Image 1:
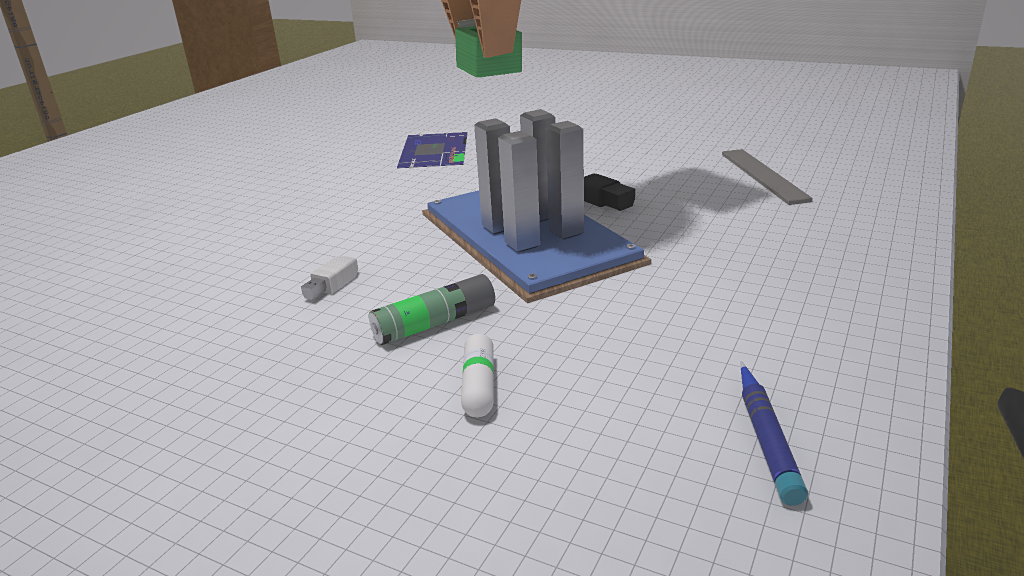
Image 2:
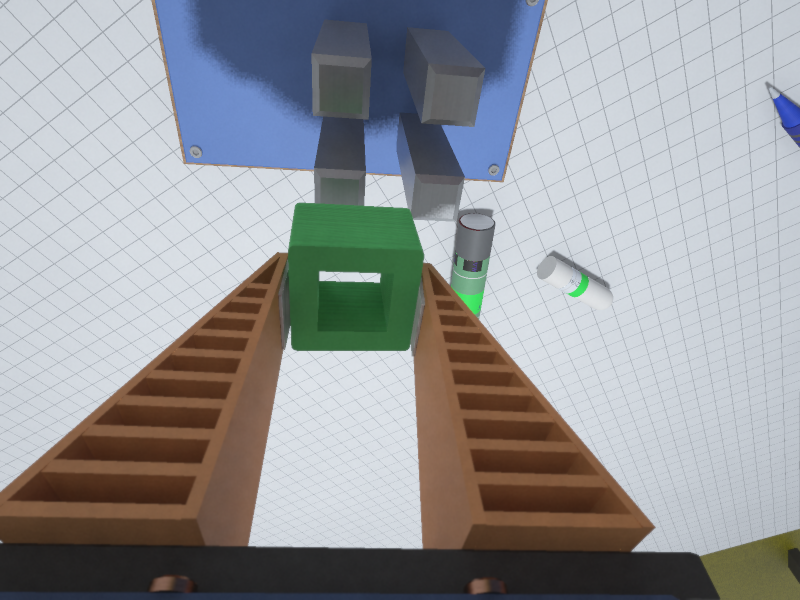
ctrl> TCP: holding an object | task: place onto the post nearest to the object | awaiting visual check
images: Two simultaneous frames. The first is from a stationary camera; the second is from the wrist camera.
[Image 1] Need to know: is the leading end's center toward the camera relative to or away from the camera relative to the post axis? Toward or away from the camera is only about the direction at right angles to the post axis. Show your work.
Image 1: leading end at (488, 69), post at (491, 122)
Image 2: leading end at (351, 255), post at (339, 196)
Let g be the gap along the axis, d the offset away from image 1's camera, and s the offset to the right in image 1
s ≈ 0.3 mm
In image 1 it looks 29.0 mm out along the axis: 0.96 g + 0.28 d = 29.0
In image 2 it looks 3.9 mm across the axis (right is positive): -0.92 d + 0.4 s = 3.9
Solving: g = 31.4 mm, d = -4.1 mm
Final answer: Toward

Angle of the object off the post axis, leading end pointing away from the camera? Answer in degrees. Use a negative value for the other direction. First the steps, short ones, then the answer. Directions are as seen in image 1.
If it were straight, the object would be seen about 77° from end-on
It's seen about 76° from end-on
Its rear end leans 77 - 76 = 1° toward the camera, so its leading end points away from the camera
Final answer: 1

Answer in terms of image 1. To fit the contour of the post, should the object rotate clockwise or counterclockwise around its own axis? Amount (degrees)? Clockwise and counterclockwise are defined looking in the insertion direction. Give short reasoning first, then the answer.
Across its leading end, its midline runs from (465, 72) to (511, 66)
Matched to the post, that would run from (466, 72) to (510, 66)
So it's rolled about 1° clockwise
Final answer: Counterclockwise, 1 deg
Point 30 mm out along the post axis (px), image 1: (488, 70)
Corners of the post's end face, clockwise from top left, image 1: (478, 121), (495, 118), (505, 122), (487, 126)
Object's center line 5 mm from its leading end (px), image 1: (488, 60)
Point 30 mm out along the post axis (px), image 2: (336, 246)
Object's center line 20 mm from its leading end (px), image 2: (354, 300)
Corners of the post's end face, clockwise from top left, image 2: (320, 177), (359, 179), (357, 214), (320, 212)
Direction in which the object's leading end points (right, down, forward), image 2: [-0.11, -0.59, 0.80]
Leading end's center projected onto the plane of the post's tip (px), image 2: (351, 201)
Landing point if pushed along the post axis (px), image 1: (492, 124)

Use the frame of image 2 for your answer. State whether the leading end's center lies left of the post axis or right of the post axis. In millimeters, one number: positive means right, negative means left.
3.9
